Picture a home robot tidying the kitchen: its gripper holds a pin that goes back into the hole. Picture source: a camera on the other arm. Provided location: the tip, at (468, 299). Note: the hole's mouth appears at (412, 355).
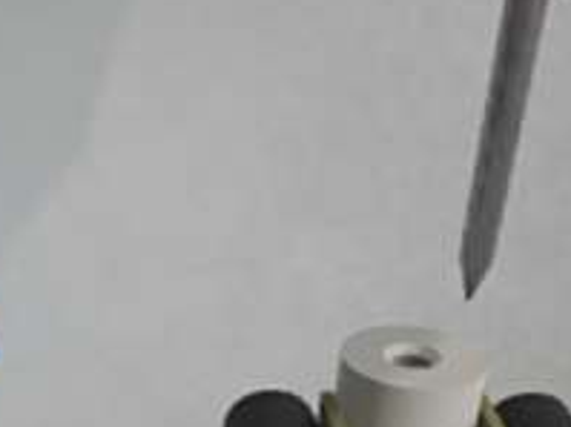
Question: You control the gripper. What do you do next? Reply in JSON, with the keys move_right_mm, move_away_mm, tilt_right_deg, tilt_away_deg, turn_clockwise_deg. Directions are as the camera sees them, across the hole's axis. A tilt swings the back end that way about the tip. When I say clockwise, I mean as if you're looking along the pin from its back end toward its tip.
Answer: {"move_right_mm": -5.7, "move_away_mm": -13.8, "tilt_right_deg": 0, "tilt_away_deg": 14, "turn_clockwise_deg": 0}
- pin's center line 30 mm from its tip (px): (508, 91)
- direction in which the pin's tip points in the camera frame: [0.07, 0.71, 0.70]
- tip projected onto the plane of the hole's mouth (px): (464, 318)
